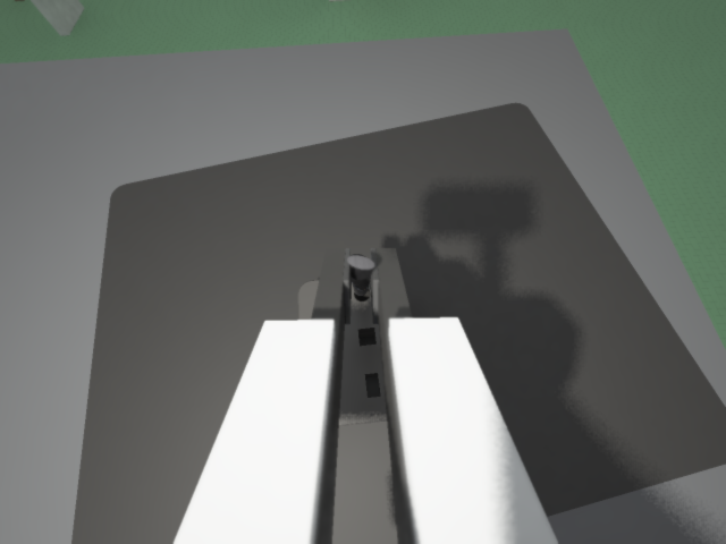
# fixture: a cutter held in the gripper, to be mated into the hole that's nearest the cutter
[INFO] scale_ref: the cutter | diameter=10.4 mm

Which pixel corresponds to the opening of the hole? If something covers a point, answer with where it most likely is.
[362, 293]

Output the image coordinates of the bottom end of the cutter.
[360, 288]

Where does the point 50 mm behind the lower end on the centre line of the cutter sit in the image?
[360, 281]

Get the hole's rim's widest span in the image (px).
16 px

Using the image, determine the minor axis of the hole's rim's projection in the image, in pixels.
15 px

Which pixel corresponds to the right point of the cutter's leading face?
[366, 288]

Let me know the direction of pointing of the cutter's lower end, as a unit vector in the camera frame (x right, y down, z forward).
[-0.01, 0.14, 0.99]

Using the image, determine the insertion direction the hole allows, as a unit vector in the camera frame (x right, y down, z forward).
[0.04, 0.40, 0.92]

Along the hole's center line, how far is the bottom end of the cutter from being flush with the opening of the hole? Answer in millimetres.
Unclear at this size: about 0 to 19 mm. A closer look would help.

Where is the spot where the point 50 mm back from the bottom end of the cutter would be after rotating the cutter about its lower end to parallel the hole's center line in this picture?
[357, 259]

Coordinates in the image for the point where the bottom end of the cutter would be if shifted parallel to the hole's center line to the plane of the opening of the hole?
[361, 294]

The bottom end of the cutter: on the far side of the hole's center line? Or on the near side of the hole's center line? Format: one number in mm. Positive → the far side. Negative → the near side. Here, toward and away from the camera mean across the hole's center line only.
0

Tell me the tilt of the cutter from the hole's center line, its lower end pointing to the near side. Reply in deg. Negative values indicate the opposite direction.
-16
